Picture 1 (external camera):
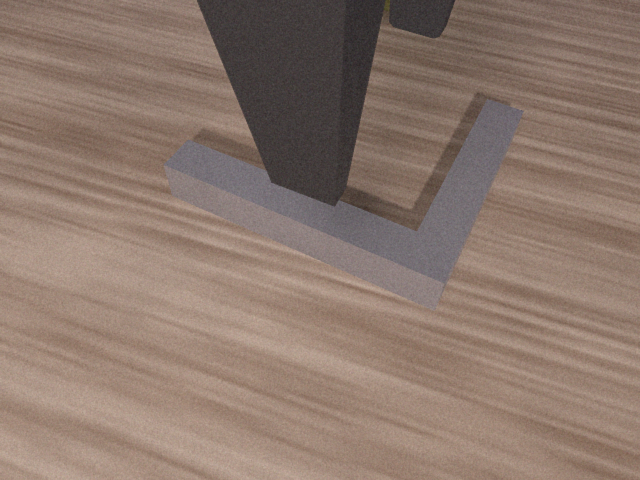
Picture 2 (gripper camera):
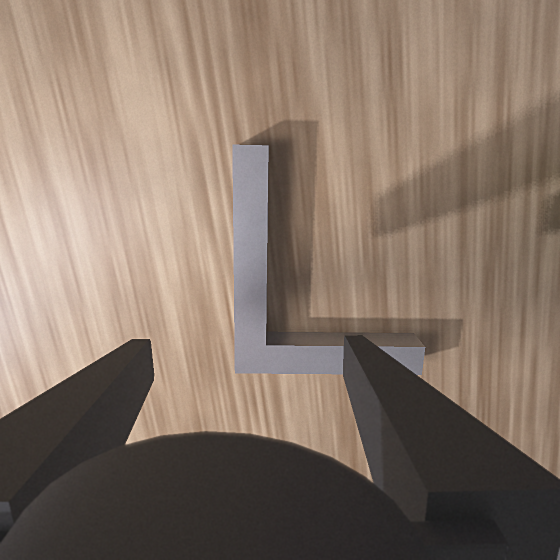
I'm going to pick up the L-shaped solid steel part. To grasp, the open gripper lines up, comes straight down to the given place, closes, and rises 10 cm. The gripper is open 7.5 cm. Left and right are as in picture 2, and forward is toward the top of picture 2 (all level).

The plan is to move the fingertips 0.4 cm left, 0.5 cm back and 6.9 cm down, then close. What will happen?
It's held firmly, and lifts cleanly.

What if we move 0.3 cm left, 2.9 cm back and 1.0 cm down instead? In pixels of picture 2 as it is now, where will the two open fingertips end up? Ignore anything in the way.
(158, 407) and (330, 404)

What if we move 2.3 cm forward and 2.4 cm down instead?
(163, 285) and (336, 283)

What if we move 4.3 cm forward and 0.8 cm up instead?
(135, 254) and (352, 251)

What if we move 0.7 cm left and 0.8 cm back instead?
(136, 375) and (325, 372)
